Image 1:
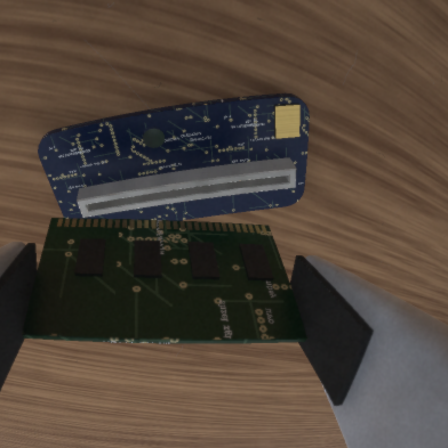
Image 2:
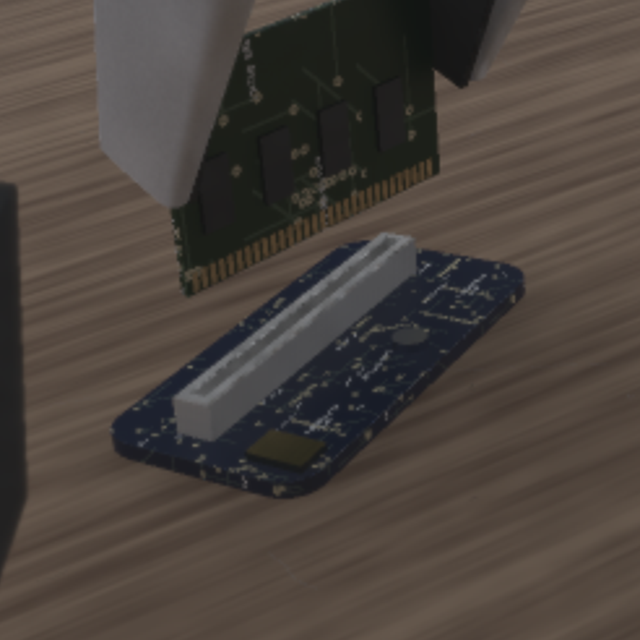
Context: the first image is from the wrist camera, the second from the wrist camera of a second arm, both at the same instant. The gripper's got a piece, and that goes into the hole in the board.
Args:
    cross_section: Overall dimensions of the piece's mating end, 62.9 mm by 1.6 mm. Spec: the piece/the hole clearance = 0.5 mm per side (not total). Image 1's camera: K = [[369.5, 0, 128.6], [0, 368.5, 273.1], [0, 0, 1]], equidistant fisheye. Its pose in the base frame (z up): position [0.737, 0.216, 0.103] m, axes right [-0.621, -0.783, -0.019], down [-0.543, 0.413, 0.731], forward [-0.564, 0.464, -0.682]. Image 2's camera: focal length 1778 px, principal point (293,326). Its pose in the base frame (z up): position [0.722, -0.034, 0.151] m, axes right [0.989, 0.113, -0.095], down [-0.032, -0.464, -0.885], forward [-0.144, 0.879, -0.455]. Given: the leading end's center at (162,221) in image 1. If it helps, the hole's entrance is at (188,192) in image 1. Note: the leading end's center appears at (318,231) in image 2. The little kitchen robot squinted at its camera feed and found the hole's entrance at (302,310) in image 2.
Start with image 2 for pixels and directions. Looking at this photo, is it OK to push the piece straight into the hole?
No. Roll the piece 13° counterclockwise, as seen from its tail end. Move the piece 4.2 mm left and 7.6 mm closer to the camera. Then slide it straight in.
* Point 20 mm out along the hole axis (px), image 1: (196,235)
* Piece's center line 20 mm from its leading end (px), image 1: (166,273)
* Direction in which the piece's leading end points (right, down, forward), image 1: [0.02, -0.73, 0.68]
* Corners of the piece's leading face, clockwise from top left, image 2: (186,293), (429,173), (436,175), (193,295)
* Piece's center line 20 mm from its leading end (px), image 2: (308,125)
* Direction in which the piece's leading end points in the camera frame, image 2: [0.09, 0.89, 0.46]
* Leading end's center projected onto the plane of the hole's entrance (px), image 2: (324,289)
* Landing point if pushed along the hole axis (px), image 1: (160,198)
